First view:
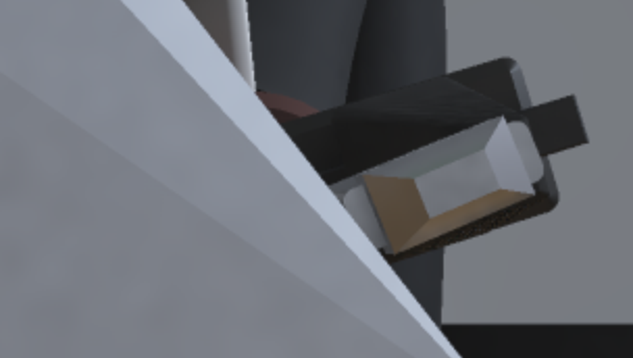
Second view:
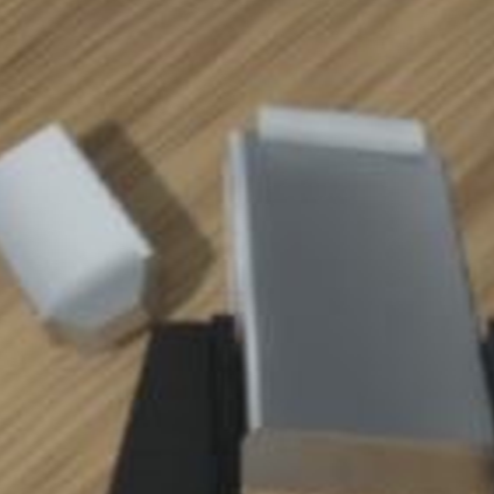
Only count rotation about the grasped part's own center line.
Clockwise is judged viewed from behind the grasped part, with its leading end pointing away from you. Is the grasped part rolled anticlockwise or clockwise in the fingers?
Clockwise
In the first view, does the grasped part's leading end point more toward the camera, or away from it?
Toward
